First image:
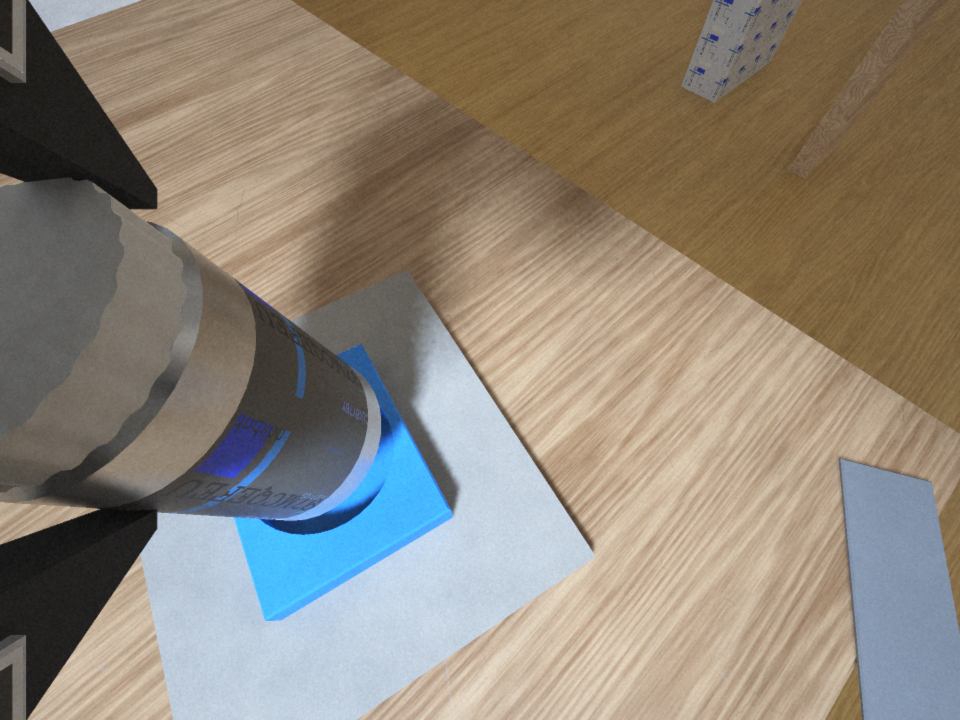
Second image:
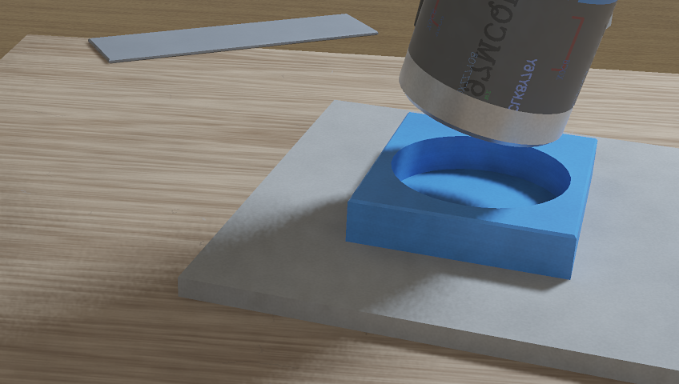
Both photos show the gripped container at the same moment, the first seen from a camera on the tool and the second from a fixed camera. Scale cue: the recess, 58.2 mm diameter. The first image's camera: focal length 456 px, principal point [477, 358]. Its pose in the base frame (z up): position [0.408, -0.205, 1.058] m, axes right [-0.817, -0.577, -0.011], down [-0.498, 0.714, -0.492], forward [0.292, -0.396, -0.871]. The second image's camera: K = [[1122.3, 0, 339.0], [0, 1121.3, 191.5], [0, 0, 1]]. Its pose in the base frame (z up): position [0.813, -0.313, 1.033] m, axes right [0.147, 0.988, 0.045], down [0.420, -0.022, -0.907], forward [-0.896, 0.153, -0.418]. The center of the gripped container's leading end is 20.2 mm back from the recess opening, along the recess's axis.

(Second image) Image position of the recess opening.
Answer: [480, 169]
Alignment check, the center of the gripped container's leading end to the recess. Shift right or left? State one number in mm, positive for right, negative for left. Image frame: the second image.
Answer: 2.5
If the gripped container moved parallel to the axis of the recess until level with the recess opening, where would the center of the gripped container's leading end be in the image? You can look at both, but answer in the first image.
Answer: [325, 454]
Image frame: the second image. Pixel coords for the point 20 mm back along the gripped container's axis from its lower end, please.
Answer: [499, 51]
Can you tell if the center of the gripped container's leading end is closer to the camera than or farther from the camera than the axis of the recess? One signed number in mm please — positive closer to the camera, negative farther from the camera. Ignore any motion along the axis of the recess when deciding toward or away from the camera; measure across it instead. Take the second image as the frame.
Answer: -2.1
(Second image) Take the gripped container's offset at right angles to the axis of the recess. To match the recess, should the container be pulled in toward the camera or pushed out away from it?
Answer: Pulled in
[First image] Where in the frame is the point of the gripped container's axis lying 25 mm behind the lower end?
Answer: [262, 418]
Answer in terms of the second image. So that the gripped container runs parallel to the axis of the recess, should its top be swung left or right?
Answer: Left
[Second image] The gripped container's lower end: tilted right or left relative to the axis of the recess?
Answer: Left
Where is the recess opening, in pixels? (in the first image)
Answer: [317, 454]
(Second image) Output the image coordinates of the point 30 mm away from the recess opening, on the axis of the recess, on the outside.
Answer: [489, 82]
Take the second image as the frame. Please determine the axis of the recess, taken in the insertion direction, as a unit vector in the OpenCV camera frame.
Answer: [-0.04, 0.91, 0.42]
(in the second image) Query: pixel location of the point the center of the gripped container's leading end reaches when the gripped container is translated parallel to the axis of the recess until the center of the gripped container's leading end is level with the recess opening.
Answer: [472, 166]
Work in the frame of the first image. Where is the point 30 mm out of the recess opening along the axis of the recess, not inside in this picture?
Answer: [288, 425]
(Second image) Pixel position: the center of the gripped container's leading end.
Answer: [478, 108]
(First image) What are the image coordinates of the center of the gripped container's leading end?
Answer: [308, 436]
